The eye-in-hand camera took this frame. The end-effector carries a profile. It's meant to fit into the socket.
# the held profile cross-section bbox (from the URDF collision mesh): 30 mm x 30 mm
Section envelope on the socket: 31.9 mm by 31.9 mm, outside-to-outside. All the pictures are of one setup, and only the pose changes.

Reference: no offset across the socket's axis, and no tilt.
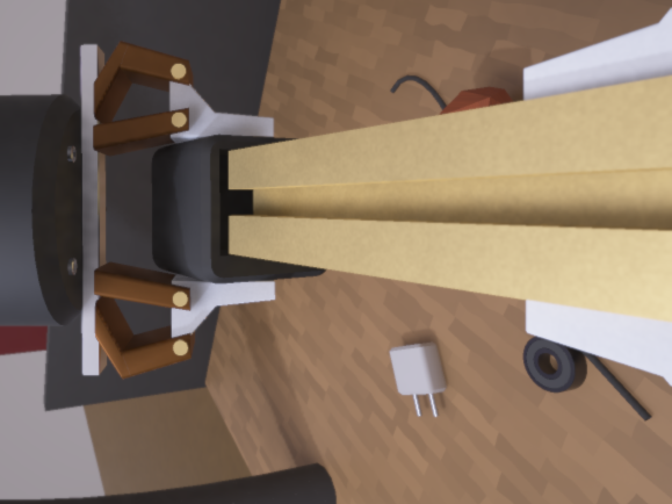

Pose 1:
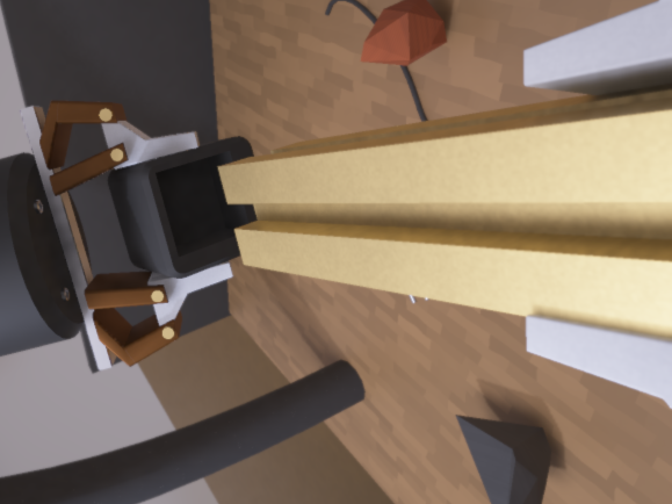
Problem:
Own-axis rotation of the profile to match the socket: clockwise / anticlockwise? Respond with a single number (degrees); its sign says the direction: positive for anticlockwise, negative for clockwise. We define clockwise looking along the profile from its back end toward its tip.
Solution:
0
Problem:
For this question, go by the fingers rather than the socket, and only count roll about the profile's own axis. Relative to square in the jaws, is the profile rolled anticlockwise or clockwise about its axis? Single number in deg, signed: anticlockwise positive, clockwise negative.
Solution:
16
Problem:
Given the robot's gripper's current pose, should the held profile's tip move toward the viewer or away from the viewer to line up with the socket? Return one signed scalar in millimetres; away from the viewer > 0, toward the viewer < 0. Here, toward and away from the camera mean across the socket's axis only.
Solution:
0
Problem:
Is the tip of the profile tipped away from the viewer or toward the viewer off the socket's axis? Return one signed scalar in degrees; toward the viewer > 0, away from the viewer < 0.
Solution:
0
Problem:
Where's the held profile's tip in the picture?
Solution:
[272, 201]
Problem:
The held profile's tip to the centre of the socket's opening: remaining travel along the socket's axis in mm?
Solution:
45 mm

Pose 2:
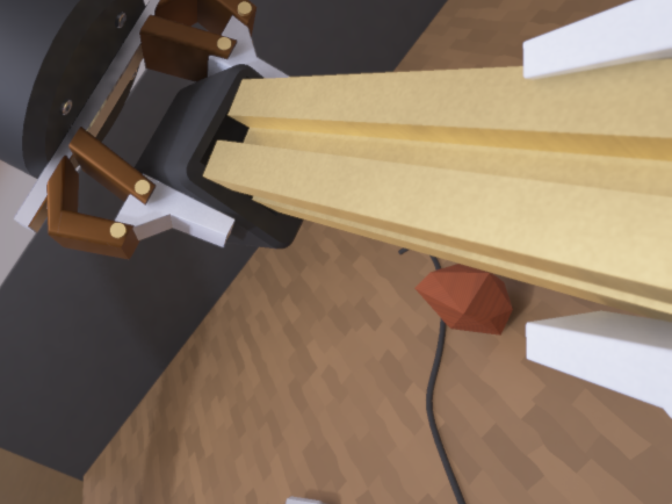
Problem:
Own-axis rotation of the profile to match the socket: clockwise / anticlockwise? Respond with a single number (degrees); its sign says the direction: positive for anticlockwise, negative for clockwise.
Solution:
-10
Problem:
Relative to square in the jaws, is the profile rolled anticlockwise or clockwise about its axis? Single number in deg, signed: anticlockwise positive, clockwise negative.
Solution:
-21
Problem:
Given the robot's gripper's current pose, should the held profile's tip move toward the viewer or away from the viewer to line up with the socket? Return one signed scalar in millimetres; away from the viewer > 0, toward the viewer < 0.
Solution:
6
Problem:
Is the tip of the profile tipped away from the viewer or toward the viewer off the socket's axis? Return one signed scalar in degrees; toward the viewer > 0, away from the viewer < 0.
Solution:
1
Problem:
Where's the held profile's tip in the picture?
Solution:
[261, 148]
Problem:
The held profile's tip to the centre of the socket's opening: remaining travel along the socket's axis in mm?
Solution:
8 mm

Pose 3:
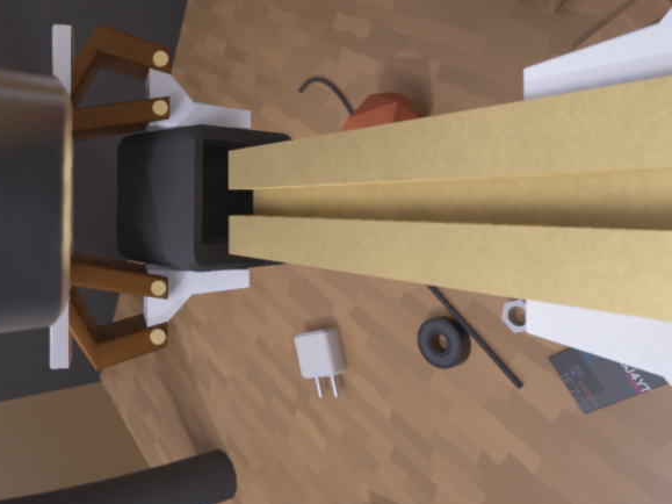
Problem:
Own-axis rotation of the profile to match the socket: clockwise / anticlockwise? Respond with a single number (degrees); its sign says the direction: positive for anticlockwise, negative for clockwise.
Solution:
0
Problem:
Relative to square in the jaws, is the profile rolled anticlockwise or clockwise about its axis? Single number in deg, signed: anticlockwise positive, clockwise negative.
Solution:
0
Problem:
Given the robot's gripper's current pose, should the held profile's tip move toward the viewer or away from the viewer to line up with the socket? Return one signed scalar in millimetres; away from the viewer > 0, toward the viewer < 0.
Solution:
-2
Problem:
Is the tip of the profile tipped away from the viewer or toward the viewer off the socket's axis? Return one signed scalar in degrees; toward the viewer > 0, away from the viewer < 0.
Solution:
-12
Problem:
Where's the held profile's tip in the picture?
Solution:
[272, 202]
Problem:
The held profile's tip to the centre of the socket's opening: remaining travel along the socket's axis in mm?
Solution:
12 mm

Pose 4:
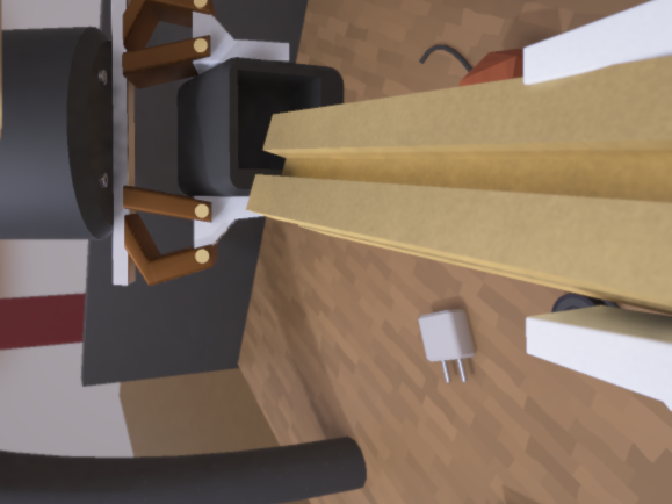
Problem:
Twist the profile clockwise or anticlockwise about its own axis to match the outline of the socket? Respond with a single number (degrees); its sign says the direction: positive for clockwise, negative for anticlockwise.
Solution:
-16
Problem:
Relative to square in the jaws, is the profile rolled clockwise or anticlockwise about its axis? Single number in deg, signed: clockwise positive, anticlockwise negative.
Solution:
16
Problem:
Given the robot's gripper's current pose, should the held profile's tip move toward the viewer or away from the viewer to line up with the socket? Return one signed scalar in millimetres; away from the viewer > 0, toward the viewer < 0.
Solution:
4
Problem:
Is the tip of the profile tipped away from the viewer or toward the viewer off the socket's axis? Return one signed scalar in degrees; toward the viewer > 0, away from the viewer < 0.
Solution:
-4
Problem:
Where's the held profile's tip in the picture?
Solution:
[300, 176]
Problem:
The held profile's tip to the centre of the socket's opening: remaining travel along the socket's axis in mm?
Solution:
13 mm

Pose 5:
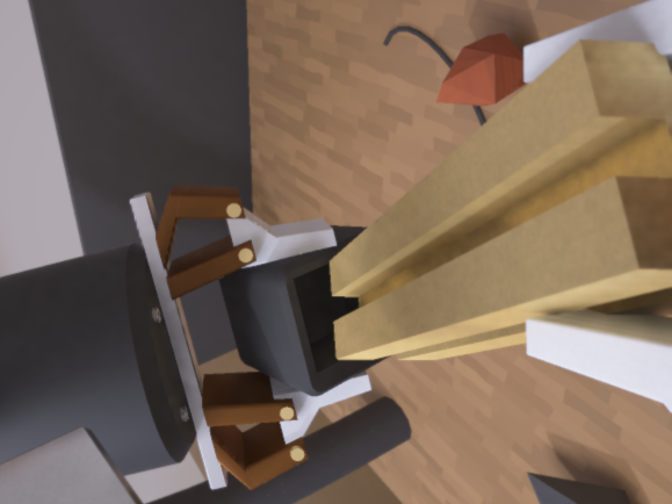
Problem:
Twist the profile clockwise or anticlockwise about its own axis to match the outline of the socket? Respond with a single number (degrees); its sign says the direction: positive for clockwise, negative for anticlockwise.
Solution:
-22
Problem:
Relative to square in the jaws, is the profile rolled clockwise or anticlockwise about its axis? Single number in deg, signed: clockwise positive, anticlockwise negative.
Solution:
2
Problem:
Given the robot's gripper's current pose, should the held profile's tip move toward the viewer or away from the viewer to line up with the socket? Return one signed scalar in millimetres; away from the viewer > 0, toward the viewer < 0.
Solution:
-3
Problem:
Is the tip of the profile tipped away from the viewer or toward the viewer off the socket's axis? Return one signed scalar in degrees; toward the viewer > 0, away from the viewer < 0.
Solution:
-26
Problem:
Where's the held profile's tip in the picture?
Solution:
[380, 309]
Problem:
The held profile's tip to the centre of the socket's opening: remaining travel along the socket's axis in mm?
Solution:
13 mm

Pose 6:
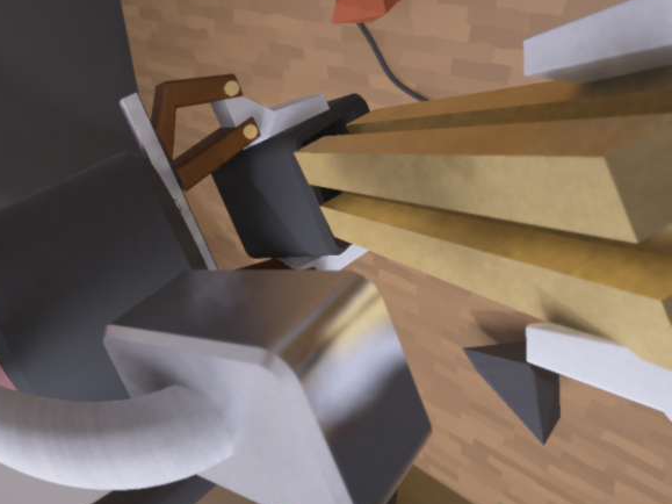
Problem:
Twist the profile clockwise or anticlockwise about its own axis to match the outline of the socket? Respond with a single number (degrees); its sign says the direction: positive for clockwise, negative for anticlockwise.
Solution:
2
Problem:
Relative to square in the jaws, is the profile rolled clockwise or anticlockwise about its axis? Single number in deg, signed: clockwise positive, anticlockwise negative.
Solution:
-28
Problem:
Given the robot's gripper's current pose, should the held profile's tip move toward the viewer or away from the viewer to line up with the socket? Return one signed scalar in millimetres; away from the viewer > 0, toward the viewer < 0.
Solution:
9
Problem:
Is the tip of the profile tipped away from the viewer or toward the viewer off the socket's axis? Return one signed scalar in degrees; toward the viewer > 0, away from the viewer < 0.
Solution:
-32
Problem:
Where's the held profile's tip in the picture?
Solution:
[354, 173]
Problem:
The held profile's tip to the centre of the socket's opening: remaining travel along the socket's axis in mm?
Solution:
10 mm

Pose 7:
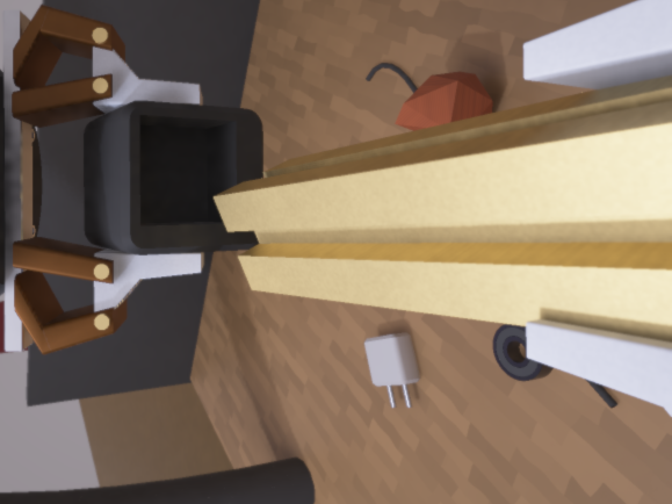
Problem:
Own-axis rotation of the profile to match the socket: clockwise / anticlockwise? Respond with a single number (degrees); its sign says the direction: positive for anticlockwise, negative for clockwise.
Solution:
-23
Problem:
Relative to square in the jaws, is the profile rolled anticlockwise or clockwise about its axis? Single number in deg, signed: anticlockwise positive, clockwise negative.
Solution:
23
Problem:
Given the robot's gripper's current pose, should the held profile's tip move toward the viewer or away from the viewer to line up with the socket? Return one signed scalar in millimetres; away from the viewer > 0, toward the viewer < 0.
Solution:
-23
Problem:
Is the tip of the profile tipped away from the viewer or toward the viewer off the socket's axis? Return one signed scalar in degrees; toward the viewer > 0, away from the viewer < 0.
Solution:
0
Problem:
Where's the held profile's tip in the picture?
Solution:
[271, 222]
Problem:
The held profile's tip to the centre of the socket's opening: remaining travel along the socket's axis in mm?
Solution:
9 mm
